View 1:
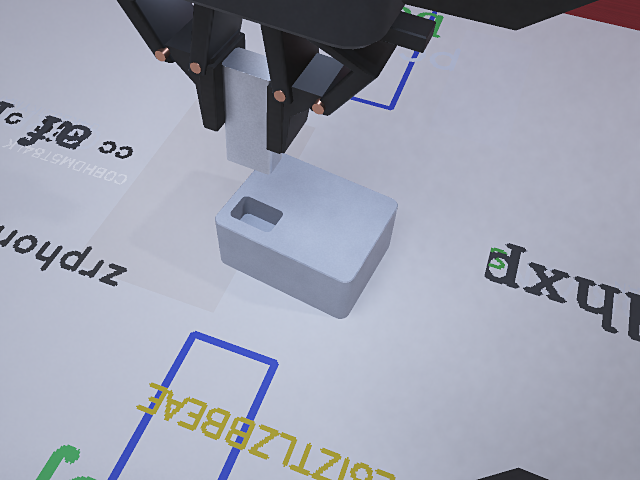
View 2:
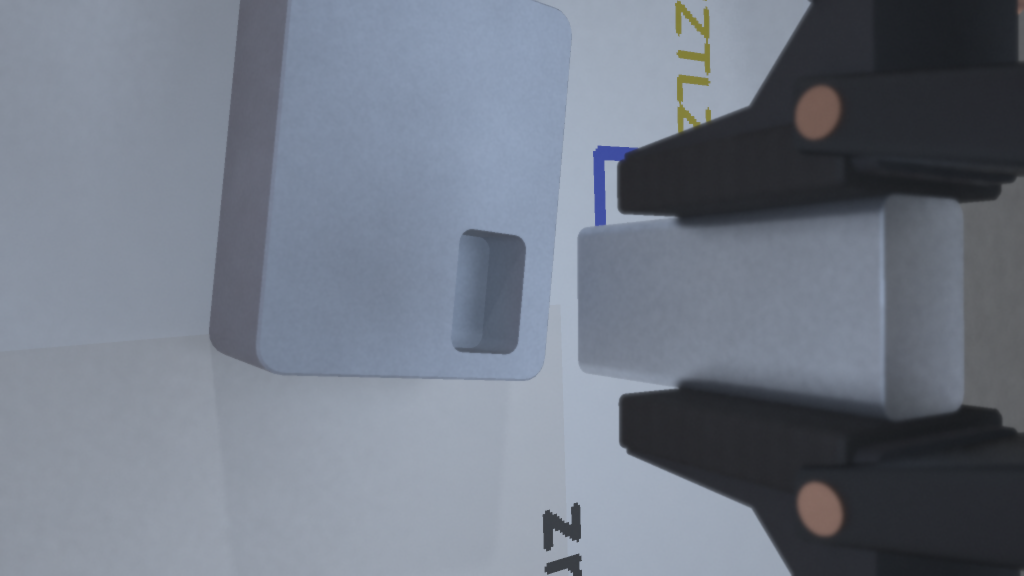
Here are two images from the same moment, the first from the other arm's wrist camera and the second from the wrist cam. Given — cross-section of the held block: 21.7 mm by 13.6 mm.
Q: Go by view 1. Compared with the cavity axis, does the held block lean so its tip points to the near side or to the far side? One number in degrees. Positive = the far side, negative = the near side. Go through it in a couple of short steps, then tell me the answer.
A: If it were straight, the held block would be seen about 45° from end-on
It's seen about 46° from end-on
Its tail end leans 46 - 45 = 1° to the far side, so its tip points to the near side
So: -1
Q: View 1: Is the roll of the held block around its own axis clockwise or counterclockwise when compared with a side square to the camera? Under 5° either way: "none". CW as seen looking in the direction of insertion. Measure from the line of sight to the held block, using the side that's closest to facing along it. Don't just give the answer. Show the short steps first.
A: Across its tip, its midline runs from (232, 149) to (276, 165)
Square to the camera, that would run from (229, 157) to (279, 158)
So it's rolled about 27° clockwise
So: clockwise
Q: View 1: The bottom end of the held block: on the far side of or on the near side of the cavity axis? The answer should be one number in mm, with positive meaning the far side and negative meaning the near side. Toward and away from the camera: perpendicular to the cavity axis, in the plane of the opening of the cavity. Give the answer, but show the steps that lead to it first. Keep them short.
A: View 1: tip at (254, 157), cavity at (256, 213)
View 2: tip at (613, 299), cavity at (489, 292)
Let g be the gap along the axis, d the offset away from view 1's camera, and s the offset to the right in view 1
s ≈ 0.7 mm
In view 1 it looks 24.6 mm out along the axis: 0.64 g + 0.77 d = 24.6
In view 2 it looks 18.8 mm out along the axis: 0.53 g - 0.71 d - 0.46 s = 18.8
Solving: g = 37.3 mm, d = 0.9 mm
So: 0.9
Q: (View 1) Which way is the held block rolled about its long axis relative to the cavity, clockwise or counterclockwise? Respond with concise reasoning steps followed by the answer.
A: Across its tip, its midline runs from (232, 149) to (276, 165)
Matched to the cavity, that would run from (233, 148) to (275, 167)
So it's rolled about 5° counterclockwise
So: counterclockwise
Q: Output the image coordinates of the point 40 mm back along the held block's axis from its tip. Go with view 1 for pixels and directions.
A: (253, 83)
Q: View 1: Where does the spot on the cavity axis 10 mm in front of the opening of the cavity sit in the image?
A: (255, 200)
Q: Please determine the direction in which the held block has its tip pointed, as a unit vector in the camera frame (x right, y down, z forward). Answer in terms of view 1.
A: [-0.08, 0.63, 0.78]
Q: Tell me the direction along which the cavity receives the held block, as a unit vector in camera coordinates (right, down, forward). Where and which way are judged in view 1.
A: [-0.04, 0.60, 0.80]
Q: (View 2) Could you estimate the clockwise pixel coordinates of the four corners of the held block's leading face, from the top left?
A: (576, 226), (648, 229), (649, 368), (577, 374)
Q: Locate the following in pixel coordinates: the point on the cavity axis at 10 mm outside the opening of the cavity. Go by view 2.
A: (518, 294)
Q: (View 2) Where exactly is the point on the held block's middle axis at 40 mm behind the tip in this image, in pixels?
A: (845, 304)
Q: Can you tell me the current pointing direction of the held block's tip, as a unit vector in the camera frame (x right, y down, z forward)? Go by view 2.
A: [-0.52, 0.00, 0.86]
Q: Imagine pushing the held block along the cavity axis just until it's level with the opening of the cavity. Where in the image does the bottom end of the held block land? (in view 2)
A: (484, 292)
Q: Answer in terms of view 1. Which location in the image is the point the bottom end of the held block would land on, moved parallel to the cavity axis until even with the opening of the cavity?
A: (257, 212)
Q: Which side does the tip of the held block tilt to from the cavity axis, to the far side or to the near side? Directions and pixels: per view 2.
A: far side
